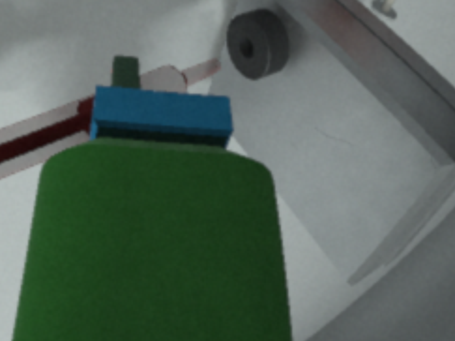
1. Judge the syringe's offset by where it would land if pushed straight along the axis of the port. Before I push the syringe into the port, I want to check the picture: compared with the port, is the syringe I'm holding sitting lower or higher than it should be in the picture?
lower
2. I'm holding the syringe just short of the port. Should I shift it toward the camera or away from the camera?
I should shift it toward the camera.
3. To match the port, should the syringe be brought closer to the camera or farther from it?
Closer
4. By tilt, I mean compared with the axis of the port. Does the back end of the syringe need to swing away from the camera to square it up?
Yes
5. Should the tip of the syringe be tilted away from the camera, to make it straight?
No
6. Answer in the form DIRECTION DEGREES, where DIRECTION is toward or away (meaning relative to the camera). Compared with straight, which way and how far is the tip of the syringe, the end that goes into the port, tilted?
away 7
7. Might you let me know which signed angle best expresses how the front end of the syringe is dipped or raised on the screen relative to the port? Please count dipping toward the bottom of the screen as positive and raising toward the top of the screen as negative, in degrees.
-5°
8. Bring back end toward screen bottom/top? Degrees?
Toward screen top, 5°
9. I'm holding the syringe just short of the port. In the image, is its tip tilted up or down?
Up
